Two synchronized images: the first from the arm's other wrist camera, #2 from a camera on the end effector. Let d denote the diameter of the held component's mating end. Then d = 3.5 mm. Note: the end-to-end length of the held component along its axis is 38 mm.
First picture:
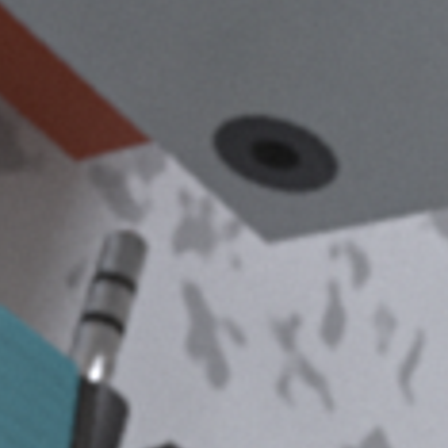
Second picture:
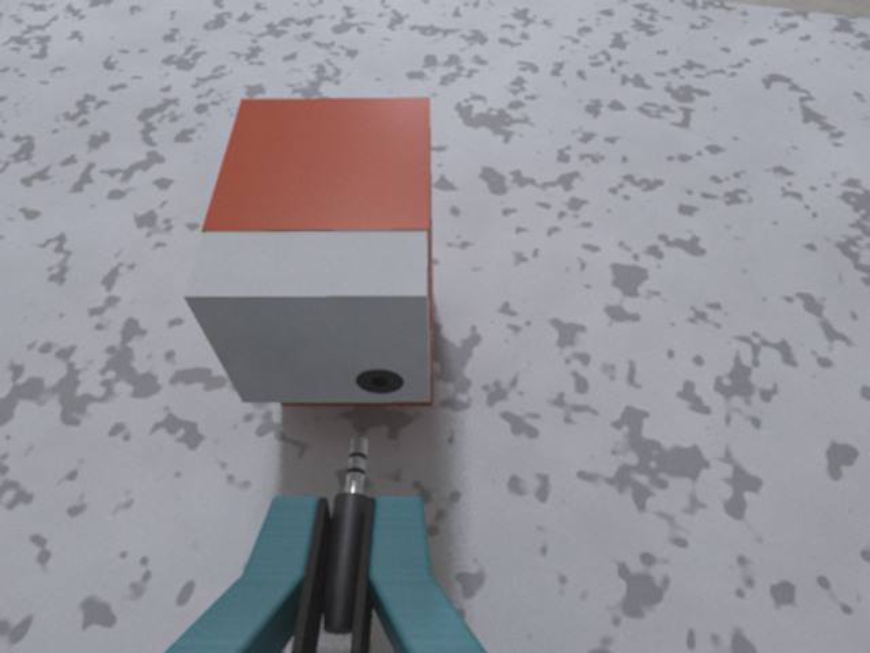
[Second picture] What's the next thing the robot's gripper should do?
Tilt the held component's tail end 5 deg to the far side, pivoting on its tip. Shift the held component 0.0033 m right and 0.0087 m to the near side. Then guide it straight in.
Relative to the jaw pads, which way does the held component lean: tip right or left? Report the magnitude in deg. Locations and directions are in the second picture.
right, 1 deg
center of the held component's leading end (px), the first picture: [128, 238]
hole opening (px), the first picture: [275, 154]
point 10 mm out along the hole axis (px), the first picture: [241, 264]
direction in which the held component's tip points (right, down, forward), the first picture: [0.18, -0.69, 0.70]
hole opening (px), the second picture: [379, 381]
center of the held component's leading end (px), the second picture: [359, 438]
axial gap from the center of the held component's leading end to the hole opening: 0.0091 m
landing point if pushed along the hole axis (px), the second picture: [362, 400]
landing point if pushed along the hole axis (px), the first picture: [163, 141]
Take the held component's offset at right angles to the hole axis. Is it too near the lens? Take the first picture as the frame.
No
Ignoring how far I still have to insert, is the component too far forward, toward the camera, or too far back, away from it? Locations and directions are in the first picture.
It's too far back.
